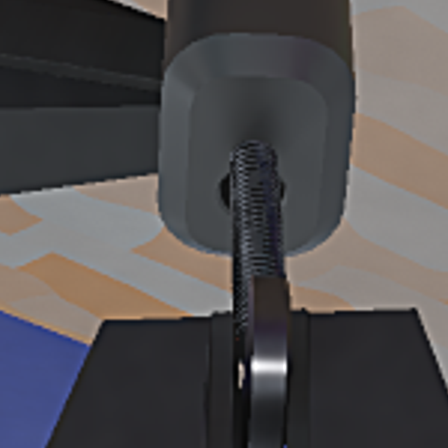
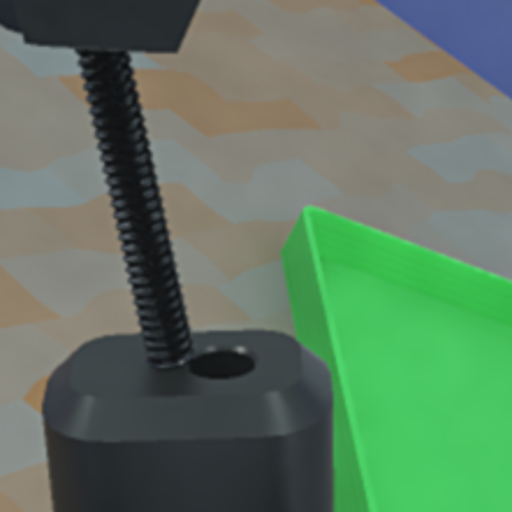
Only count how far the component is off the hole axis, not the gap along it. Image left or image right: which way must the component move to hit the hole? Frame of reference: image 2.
Image right

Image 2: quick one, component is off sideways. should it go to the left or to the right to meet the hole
to the right

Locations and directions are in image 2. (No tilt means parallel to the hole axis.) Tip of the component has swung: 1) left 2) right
2

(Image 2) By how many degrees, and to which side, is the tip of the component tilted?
8° to the right
